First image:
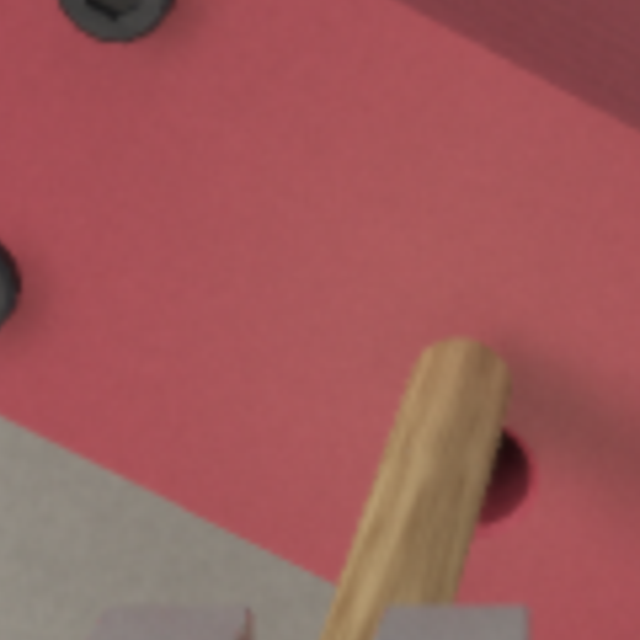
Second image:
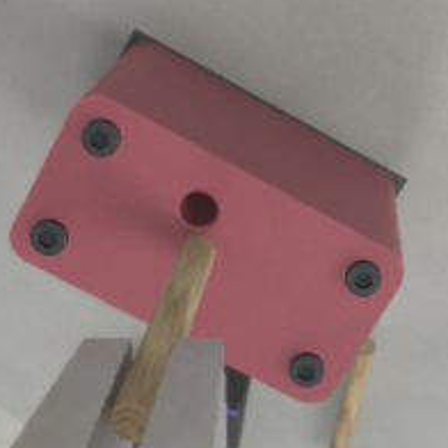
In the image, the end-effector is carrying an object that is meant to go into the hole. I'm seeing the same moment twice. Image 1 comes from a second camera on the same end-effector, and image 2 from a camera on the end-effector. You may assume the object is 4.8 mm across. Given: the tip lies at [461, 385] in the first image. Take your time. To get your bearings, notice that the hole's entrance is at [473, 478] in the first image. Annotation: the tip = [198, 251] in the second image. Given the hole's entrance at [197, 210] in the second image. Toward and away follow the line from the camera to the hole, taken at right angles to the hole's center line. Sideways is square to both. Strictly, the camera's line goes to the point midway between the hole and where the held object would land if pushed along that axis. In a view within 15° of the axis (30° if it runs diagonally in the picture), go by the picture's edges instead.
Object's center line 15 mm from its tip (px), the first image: [419, 521]
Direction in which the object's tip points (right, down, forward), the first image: [0.00, -0.36, 0.93]
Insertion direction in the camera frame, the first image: [0.00, -0.33, 0.94]
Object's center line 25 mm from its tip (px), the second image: [173, 316]
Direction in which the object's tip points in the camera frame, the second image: [0.00, -0.29, 0.96]
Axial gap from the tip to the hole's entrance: 1.8 mm
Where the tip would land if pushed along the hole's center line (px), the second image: [200, 246]
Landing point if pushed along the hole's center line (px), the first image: [466, 371]

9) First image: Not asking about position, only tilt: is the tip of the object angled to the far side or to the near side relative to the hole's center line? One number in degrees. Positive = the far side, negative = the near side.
-2

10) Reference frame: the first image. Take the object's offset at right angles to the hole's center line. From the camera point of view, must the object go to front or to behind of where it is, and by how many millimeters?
To behind, 5.3 mm

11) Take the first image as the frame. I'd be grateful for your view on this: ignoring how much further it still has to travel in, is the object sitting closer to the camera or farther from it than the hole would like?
closer

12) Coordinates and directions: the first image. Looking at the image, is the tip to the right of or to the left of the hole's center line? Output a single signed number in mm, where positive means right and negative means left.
-1.9

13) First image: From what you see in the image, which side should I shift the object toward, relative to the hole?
The right

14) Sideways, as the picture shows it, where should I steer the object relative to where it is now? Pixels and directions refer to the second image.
Further left

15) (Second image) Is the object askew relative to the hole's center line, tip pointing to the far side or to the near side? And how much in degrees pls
1 deg to the far side

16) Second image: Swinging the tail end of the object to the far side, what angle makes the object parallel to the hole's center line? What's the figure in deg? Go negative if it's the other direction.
1

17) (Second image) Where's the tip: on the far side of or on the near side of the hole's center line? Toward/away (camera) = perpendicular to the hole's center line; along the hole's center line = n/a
Far side

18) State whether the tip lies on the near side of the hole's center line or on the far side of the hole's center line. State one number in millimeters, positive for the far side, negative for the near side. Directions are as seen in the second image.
5.2
